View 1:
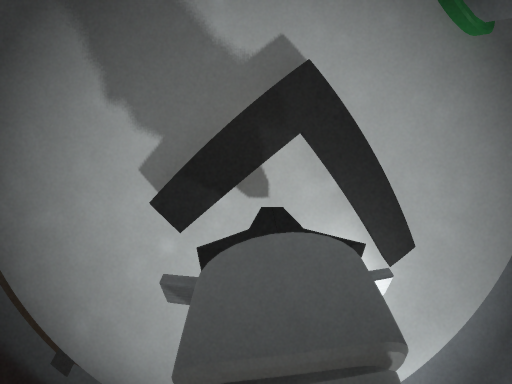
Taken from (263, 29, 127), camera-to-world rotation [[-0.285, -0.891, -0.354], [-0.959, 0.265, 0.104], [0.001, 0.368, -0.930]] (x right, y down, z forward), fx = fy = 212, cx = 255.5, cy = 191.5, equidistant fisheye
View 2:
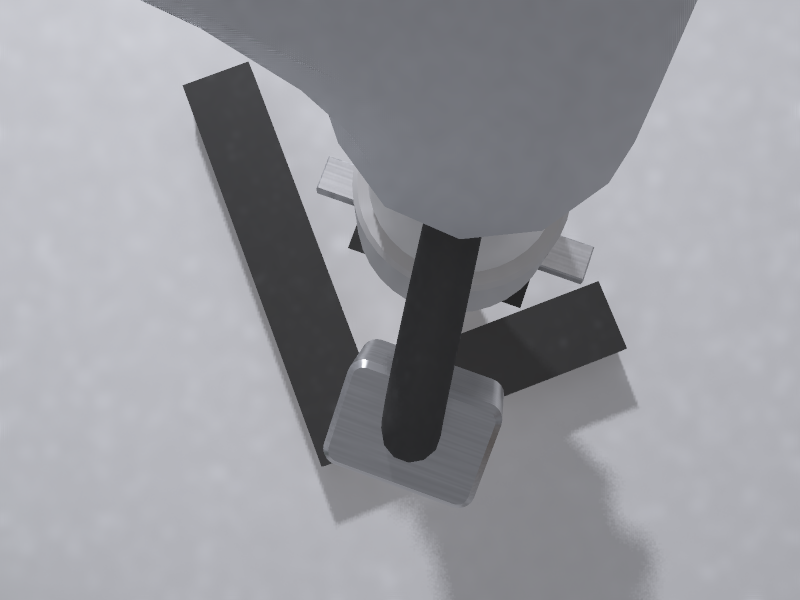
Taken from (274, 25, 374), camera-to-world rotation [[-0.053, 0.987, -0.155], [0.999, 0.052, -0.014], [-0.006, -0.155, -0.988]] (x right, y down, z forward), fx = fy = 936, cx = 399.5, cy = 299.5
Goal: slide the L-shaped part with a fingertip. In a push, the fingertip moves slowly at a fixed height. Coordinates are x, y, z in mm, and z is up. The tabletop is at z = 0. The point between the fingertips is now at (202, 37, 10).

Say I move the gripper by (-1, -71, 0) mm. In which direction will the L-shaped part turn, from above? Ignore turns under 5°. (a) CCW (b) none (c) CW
a
